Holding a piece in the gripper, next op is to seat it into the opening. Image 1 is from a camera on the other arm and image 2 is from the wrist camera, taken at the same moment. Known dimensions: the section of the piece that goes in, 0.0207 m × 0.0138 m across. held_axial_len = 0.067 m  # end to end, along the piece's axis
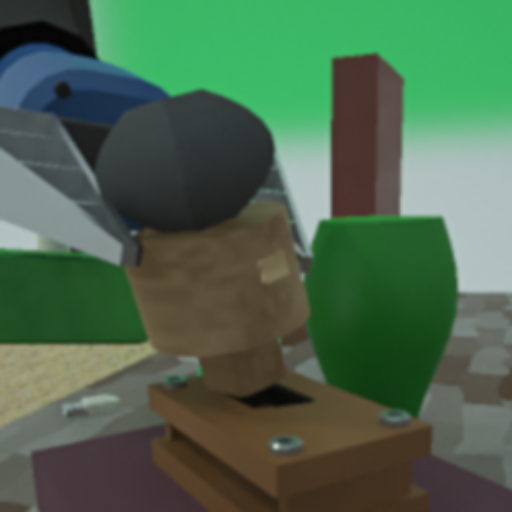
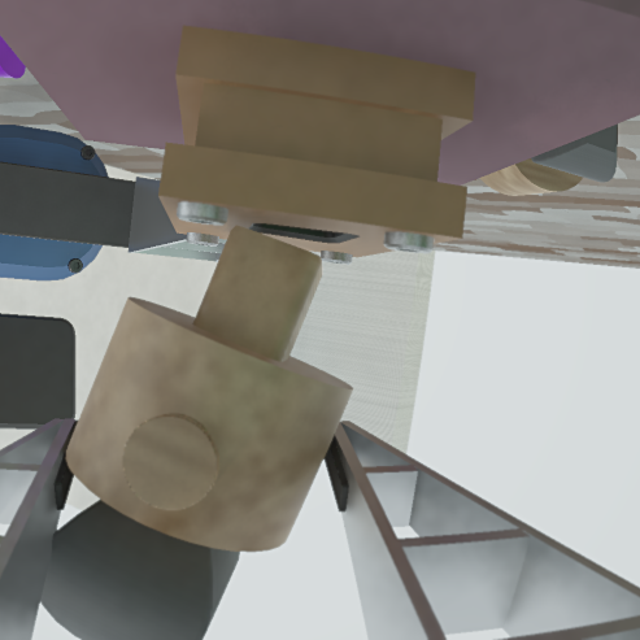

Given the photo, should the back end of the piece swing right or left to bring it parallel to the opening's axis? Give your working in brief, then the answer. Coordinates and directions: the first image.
Tip at [243, 381]
50 mm back along its center line: [185, 179]
If it were straight, that would be at [235, 170]
The difference has a component of 49.0 px left
At about 4.46 px/mm, that's 49.0 / 4.46 = 11.0 mm
Its back end leans asin(11.0 / 50) = 13° that way, so its tip points right
So: Right
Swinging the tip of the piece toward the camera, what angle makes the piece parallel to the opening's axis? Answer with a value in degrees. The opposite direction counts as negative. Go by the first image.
7
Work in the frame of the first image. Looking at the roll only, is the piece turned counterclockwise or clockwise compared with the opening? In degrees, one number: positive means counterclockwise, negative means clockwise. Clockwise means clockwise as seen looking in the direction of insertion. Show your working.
Across its tip, its midline runs from [223, 392] to [262, 369]
Matched to the opening, that would run from [221, 391] to [265, 370]
So it's rolled about 11° counterclockwise
So: 11
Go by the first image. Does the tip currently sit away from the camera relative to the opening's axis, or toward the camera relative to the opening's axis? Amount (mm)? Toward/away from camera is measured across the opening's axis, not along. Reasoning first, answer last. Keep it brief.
The first image: tip at [243, 381], opening at [265, 395]
The second image: tip at [281, 247], opening at [299, 233]
Let g be the gap along the axis, d the offset away from the first image's camera, and s the offset to the right in the first image
s ≈ -5.4 mm
In the first image it looks 3.6 mm out along the axis: 0.95 g + 0.3 d + 0.01 s = 3.6
In the second image it looks -2.5 mm across the axis (right is positive): 0.6 d + 0.8 s = -2.5
Solving: g = 2.9 mm, d = 3.0 mm
So: Away, 3.0 mm
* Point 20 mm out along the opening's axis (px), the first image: [263, 314]
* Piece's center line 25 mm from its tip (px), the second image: [217, 402]
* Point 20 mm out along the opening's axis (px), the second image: [282, 360]
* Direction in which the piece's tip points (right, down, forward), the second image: [0.38, -0.93, 0.02]
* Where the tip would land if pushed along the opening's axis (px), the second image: [283, 228]
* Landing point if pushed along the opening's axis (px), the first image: [243, 392]
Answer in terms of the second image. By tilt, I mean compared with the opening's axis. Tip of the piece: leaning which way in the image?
Right
